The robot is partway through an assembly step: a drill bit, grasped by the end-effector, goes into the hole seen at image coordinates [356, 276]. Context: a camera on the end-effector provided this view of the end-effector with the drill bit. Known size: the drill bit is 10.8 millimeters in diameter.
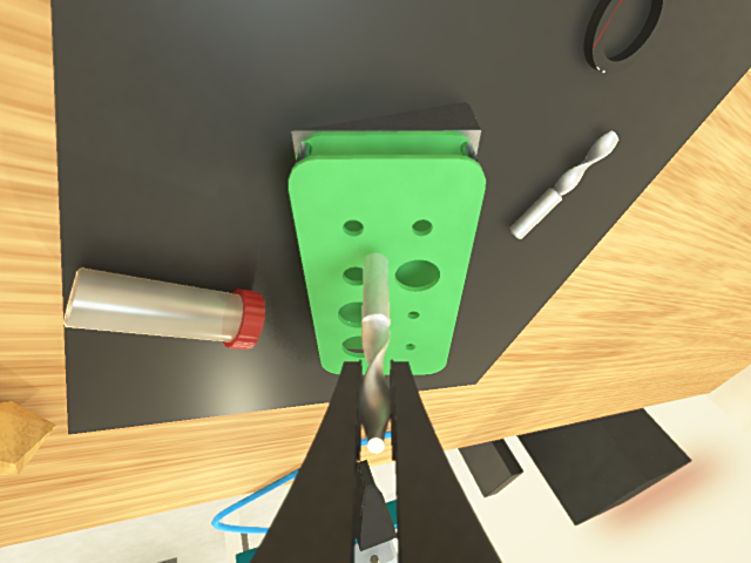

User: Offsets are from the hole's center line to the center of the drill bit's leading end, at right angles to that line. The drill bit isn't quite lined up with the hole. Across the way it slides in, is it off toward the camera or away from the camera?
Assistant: toward

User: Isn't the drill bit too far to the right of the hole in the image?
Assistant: Yes

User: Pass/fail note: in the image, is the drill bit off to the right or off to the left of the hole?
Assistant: Off to the right
